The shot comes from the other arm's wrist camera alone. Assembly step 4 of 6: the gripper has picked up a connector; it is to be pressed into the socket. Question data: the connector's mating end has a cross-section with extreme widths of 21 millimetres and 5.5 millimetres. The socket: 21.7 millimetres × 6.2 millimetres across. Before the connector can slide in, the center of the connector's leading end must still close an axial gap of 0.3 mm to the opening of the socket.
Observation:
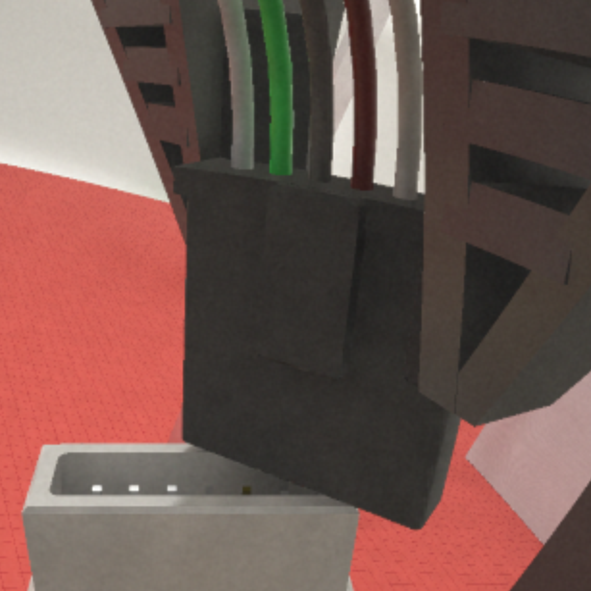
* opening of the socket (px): [190, 472]
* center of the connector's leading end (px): [307, 469]
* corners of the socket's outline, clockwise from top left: [59, 452], [321, 452], [333, 495], [47, 495]
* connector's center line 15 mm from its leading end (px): [330, 288]
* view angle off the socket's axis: 57°
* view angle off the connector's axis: 58°
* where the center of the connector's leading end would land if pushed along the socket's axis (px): [307, 473]

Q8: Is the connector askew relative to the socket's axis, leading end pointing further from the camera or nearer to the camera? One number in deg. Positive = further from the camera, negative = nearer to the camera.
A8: 0

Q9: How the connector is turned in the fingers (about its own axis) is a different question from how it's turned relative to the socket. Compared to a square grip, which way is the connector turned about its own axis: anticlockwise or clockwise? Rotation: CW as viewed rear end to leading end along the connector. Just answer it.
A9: anticlockwise

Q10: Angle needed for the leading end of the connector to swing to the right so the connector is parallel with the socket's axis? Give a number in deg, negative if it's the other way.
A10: +1

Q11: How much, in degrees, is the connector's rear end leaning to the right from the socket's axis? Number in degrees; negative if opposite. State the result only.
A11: +1

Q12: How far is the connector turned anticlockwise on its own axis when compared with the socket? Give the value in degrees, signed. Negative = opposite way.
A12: -34

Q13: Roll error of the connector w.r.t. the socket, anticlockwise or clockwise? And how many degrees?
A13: 34° clockwise
